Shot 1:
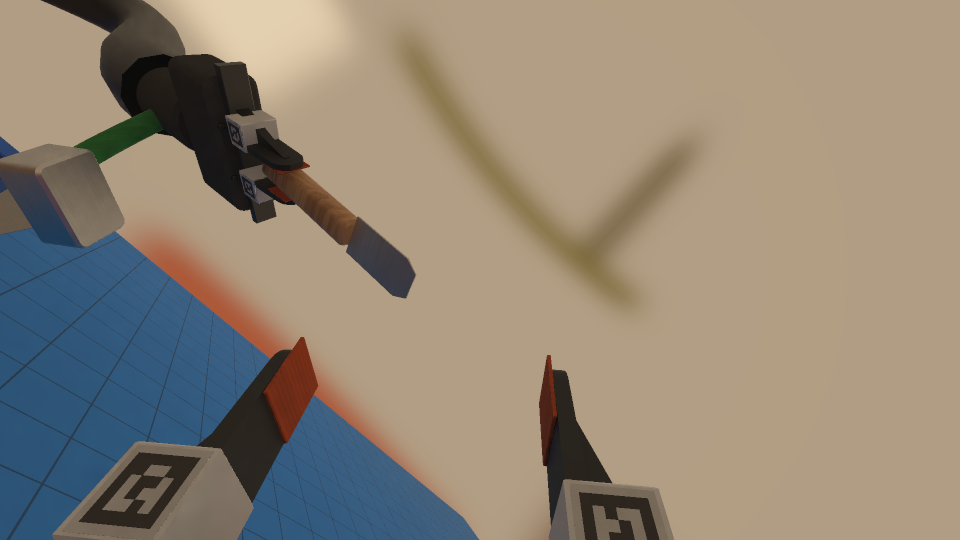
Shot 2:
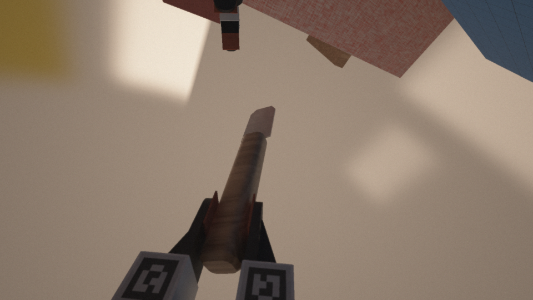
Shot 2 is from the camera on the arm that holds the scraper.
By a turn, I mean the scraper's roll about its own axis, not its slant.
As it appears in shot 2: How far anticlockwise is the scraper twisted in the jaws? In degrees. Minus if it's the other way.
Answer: 20
